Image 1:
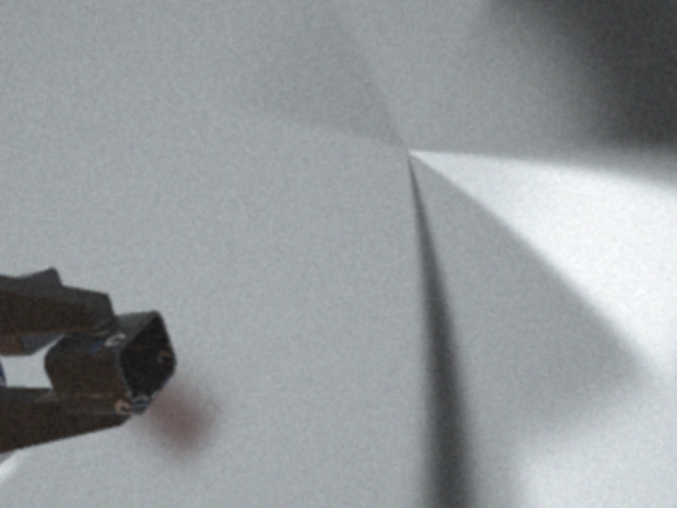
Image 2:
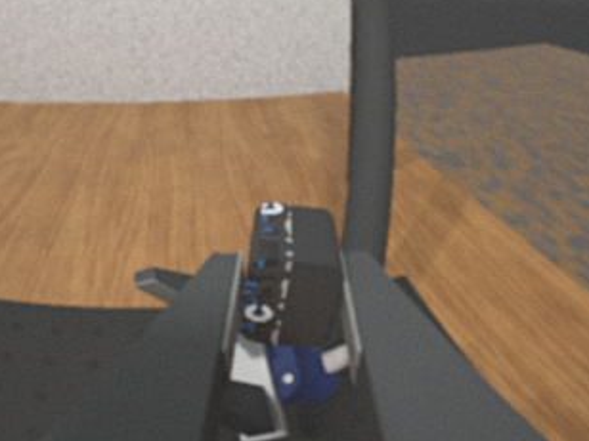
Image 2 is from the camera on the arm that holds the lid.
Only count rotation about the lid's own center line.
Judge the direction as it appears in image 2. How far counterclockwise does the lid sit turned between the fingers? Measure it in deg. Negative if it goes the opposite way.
-7.9

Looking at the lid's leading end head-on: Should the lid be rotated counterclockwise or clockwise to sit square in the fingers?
clockwise

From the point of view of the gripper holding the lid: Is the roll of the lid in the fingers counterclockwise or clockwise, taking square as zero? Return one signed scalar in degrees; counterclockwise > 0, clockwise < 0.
-7.9
